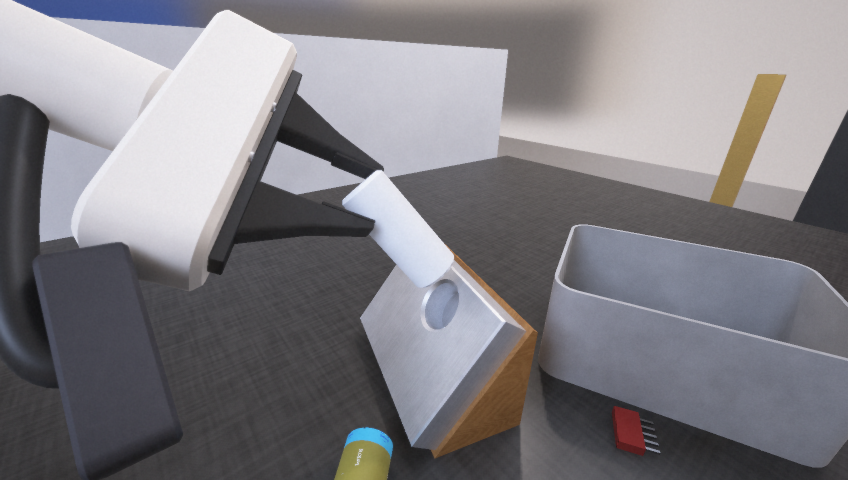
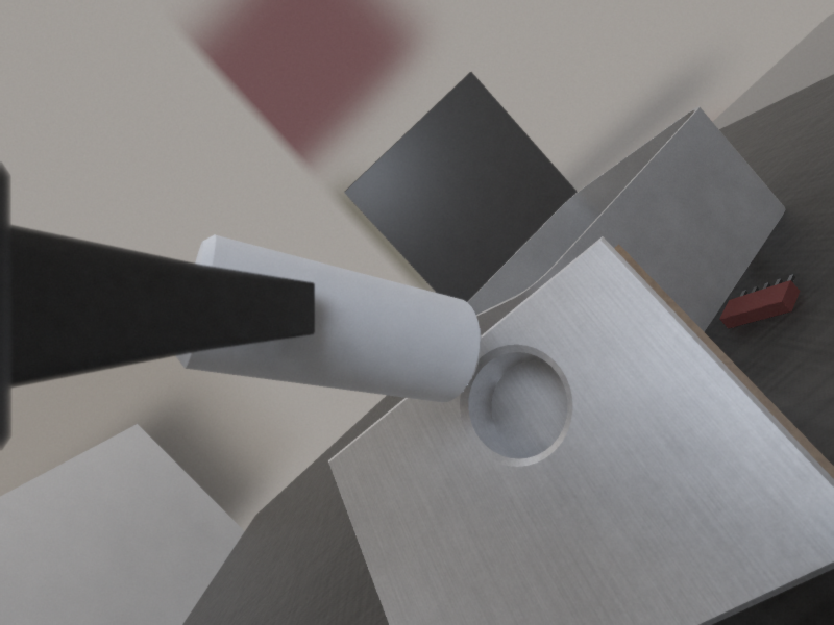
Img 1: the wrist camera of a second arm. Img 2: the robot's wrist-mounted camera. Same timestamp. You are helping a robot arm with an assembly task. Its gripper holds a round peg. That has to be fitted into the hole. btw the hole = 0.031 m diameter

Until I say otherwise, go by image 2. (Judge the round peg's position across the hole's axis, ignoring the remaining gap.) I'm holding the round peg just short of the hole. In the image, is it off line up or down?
up

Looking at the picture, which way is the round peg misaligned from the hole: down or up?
Up

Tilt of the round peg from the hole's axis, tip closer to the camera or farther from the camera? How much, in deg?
25° closer

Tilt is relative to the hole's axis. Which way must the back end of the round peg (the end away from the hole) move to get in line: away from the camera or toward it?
Toward it

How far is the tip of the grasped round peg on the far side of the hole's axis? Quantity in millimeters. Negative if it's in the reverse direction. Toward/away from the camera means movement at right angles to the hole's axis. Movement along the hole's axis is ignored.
14.6

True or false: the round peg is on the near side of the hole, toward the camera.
False
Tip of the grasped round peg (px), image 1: (436, 272)
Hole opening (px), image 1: (438, 304)
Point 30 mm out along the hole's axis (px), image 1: (403, 288)
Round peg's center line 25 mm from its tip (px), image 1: (410, 242)
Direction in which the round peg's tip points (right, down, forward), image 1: [0.63, 0.73, 0.25]
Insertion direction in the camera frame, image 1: [0.73, 0.41, 0.54]
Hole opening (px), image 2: (512, 403)
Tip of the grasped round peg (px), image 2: (453, 350)
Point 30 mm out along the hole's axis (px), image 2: (462, 394)
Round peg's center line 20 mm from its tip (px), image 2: (391, 338)
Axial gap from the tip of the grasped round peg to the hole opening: 15.1 mm
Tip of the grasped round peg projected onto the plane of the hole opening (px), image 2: (477, 358)
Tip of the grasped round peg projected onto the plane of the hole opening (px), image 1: (453, 281)
